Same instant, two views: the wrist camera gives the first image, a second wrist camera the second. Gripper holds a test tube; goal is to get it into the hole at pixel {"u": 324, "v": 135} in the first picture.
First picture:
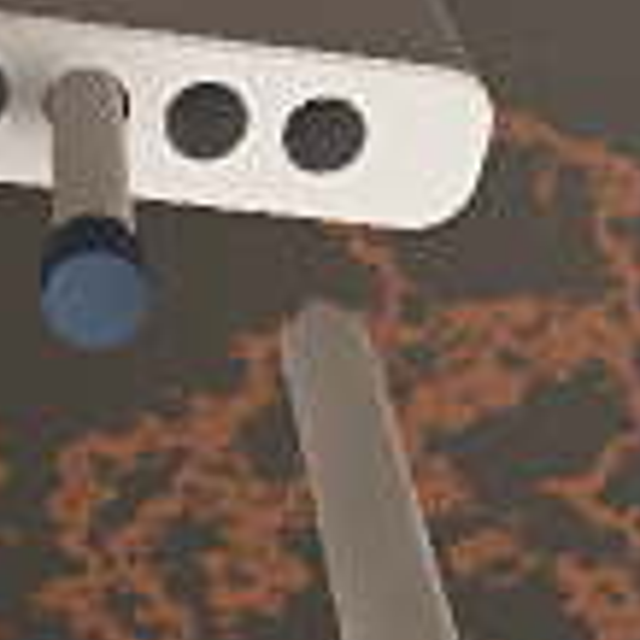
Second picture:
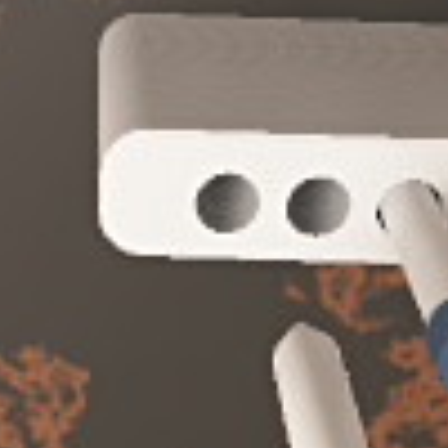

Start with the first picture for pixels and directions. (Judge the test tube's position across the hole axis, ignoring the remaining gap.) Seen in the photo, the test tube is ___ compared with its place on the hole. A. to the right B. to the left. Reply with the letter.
B

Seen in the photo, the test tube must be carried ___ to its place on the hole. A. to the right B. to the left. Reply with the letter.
A
